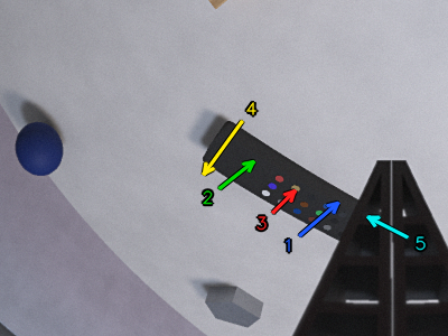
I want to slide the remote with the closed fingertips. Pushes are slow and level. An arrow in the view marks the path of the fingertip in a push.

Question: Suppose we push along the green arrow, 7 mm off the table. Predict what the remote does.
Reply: It slides, and turns clockwise by about 20° (seen from above).
